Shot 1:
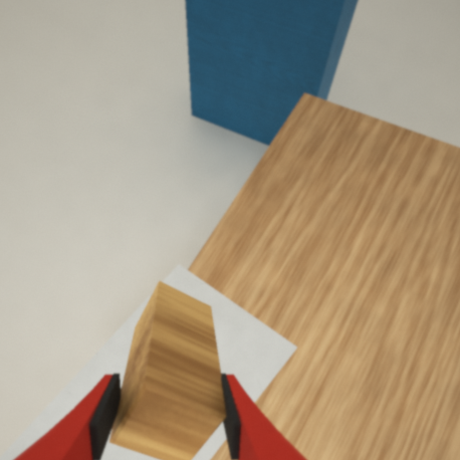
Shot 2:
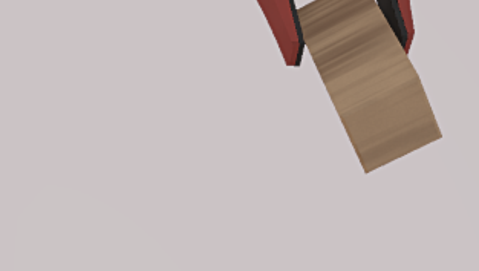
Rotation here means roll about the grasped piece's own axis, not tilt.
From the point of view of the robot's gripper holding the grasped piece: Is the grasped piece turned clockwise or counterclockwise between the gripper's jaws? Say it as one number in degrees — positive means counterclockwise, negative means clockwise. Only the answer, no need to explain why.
-28
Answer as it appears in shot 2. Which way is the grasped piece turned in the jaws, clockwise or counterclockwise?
counterclockwise
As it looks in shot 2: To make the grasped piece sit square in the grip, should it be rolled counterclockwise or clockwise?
clockwise
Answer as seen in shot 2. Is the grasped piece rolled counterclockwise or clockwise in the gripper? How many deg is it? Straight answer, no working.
counterclockwise, 28 degrees
